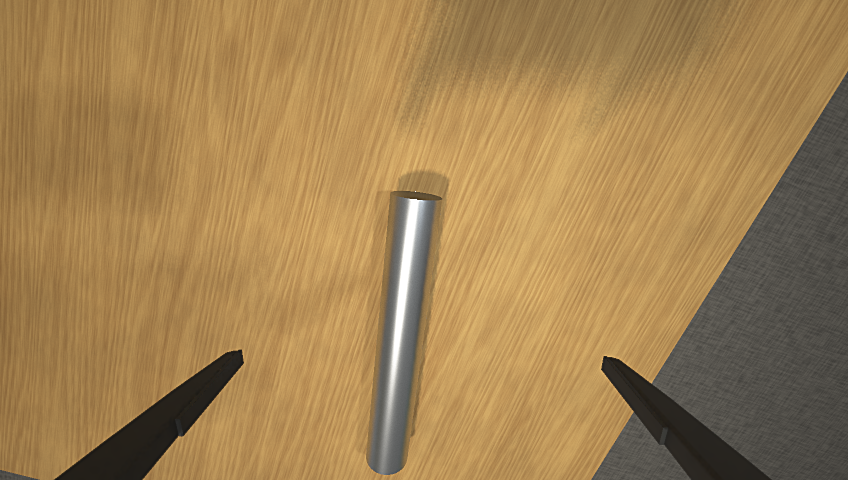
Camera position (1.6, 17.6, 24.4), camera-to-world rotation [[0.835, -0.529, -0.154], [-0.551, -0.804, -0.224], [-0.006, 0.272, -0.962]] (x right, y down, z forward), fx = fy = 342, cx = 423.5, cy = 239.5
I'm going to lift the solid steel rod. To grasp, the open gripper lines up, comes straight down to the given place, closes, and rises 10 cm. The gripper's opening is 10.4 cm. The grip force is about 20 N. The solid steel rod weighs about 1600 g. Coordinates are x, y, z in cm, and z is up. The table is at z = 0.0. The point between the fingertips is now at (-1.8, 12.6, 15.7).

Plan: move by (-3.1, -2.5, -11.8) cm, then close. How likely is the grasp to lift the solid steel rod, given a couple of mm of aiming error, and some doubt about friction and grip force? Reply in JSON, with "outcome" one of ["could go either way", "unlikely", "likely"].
{"outcome": "unlikely"}

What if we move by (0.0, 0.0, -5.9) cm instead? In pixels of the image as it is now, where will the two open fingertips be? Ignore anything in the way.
(309, 279) and (538, 283)

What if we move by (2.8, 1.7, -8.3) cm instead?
(348, 205) and (556, 209)
